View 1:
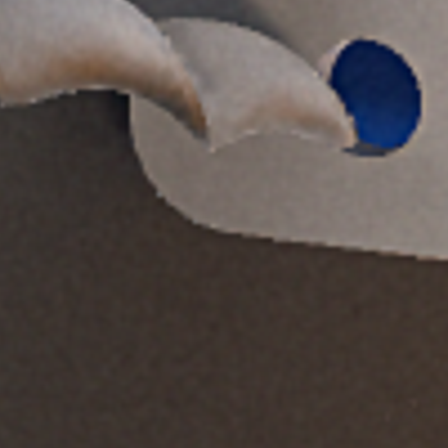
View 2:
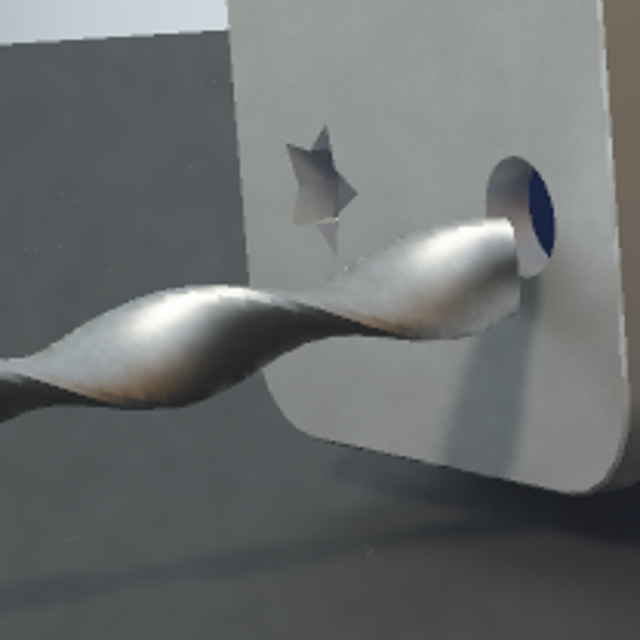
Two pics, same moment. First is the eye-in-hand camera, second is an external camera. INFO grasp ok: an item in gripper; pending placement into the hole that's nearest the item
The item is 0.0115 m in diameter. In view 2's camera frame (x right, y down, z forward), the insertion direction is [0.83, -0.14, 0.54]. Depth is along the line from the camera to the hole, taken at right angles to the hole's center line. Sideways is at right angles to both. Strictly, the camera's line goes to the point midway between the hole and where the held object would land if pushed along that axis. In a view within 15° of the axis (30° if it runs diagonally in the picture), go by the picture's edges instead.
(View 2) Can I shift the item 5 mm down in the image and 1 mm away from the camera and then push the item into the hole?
Not yet. That move goes the wrong way. Tilt the item's back end 4 degrees up in the image and 18 degrees toward the camera, pivoting on its leading end. Shift the item 5 mm up in the image and 1 mm away from the camera. Then slide it straight in.
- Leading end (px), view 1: (314, 112)
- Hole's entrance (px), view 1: (365, 98)
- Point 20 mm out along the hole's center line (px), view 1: (286, 137)
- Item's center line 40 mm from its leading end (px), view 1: (75, 45)
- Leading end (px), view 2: (510, 266)
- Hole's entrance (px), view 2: (519, 216)
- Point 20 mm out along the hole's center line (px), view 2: (350, 245)
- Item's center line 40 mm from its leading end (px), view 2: (122, 361)
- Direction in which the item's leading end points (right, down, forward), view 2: [0.94, -0.23, 0.25]
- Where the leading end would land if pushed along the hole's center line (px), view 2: (531, 263)
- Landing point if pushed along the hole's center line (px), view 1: (323, 107)
